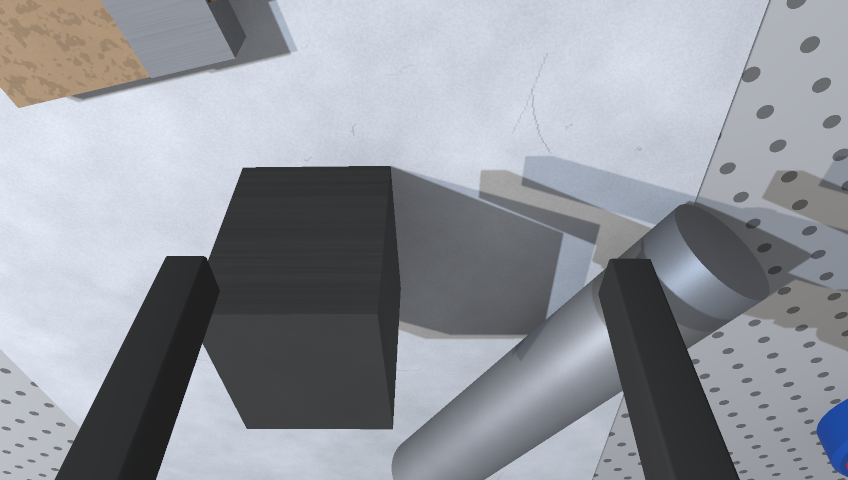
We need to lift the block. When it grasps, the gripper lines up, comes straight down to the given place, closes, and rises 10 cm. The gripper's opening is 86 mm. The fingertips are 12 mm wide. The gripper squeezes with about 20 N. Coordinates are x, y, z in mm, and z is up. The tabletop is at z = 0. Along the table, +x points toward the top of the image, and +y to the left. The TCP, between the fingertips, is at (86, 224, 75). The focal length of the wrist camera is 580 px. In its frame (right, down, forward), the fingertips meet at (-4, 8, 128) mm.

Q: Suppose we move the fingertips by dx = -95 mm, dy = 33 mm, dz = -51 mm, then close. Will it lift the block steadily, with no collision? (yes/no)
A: yes

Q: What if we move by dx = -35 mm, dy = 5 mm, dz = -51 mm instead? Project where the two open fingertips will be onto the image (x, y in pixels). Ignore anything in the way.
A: (269, 226) and (532, 228)

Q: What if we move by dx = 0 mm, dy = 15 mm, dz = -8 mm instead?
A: (159, 249) and (532, 251)

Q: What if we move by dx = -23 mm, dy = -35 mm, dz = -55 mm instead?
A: (388, 192) and (662, 194)

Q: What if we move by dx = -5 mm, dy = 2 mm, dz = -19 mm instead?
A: (231, 228) and (575, 229)

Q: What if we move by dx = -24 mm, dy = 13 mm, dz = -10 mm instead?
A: (199, 305) and (526, 307)

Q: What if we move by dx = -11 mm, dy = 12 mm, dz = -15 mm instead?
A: (194, 256) and (535, 258)

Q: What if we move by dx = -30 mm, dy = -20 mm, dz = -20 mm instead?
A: (332, 290) and (638, 293)
